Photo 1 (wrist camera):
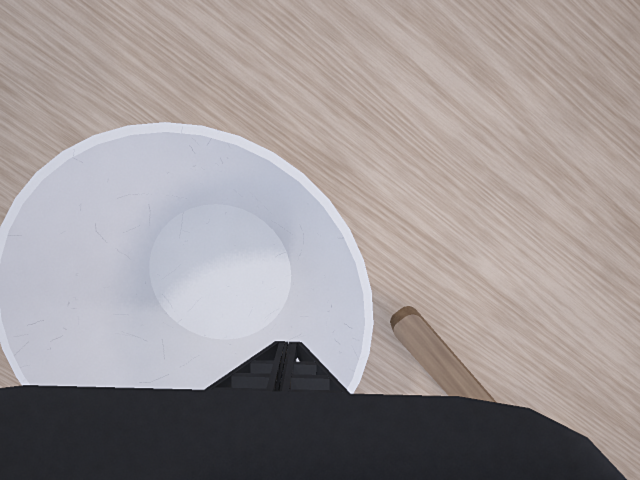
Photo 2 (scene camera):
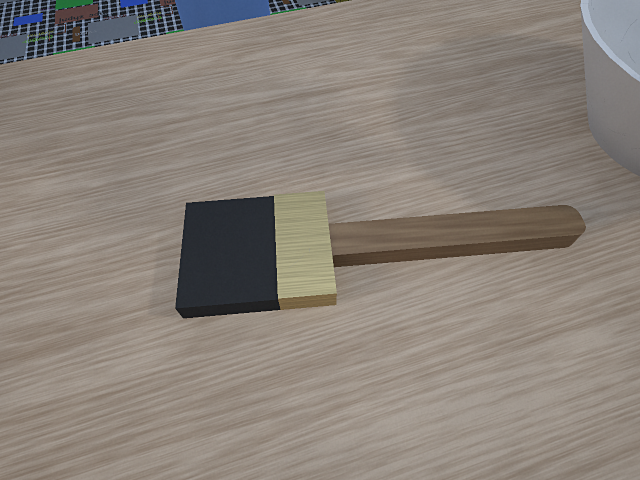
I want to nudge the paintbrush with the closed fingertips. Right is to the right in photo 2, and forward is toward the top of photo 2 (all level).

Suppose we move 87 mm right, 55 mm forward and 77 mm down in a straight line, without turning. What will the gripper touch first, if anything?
The bowl
